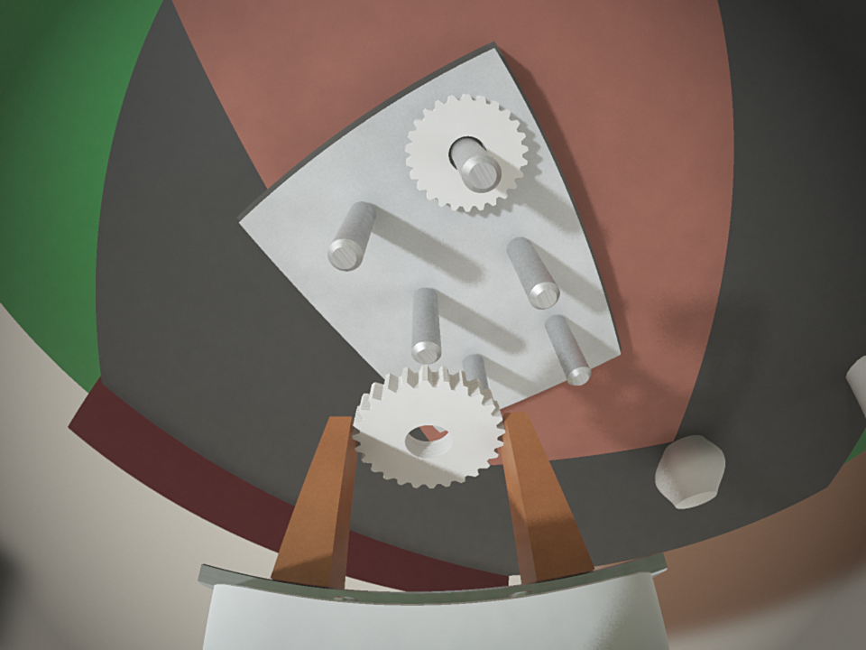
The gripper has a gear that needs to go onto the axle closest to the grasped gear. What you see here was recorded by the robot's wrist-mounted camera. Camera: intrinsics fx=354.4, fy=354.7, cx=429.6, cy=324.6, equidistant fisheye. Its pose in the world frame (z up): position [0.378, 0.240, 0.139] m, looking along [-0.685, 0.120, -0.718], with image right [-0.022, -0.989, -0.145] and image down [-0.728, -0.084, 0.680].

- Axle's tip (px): [426, 356]
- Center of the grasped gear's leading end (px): [428, 425]
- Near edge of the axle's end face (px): [426, 348]
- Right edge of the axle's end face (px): [436, 356]
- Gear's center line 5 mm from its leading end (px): [428, 435]
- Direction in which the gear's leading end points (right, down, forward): [-0.01, -0.44, 0.90]
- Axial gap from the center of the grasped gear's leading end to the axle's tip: 33 mm
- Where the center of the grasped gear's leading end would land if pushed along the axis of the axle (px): [426, 359]
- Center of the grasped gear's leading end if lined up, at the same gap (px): [428, 423]

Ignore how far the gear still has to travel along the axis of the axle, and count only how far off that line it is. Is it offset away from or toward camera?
Away

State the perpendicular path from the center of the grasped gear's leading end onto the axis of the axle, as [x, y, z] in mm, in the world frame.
[1.4, 0.0, -0.1]

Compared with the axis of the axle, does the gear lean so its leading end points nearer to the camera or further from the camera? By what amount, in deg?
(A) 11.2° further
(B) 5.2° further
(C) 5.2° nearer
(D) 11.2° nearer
A

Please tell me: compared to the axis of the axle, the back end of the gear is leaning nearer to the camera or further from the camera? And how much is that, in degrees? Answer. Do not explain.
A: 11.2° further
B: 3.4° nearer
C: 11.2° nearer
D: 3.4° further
C

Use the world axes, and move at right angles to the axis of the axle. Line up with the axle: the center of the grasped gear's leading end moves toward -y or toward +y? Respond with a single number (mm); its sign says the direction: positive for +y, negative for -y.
0

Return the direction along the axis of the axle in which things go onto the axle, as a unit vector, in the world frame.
[-0.10, 0.17, -0.98]
